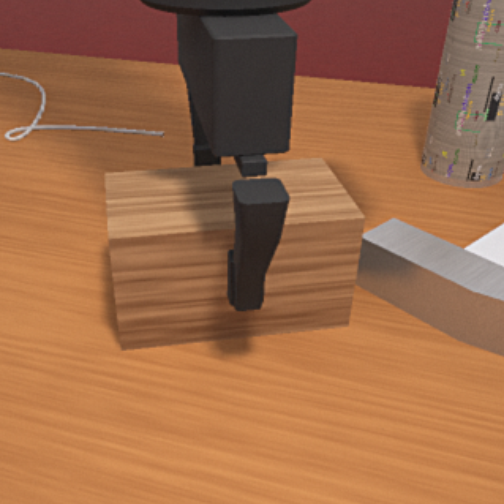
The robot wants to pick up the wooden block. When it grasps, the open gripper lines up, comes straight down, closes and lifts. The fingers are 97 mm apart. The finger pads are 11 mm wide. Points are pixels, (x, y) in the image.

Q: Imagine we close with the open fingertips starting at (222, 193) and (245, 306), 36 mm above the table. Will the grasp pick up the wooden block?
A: Yes.
